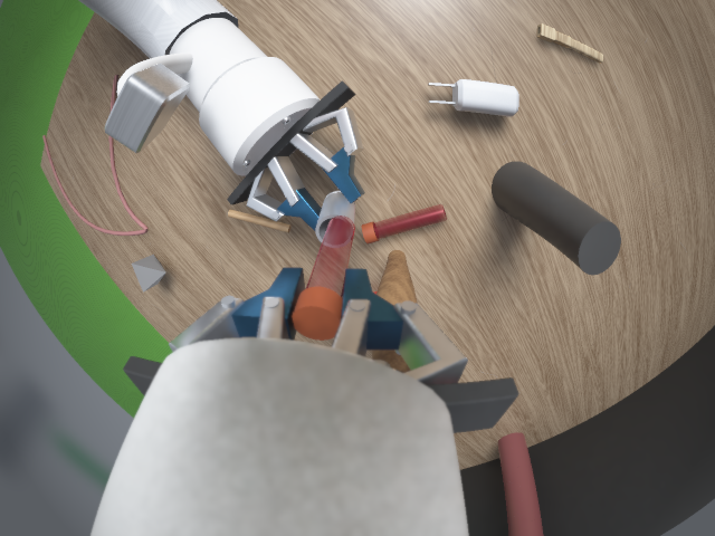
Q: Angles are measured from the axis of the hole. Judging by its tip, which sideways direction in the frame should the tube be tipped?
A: Left
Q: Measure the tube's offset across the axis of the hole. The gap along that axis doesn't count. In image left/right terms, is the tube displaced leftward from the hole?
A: No
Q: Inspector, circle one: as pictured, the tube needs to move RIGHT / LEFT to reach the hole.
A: Left
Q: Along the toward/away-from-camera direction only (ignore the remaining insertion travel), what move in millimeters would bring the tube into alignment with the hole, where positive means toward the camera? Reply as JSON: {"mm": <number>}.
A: {"mm": -4.9}
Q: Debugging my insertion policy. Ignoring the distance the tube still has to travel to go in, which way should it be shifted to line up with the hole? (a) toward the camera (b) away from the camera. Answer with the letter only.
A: b
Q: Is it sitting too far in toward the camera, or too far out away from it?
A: Too far in toward the camera
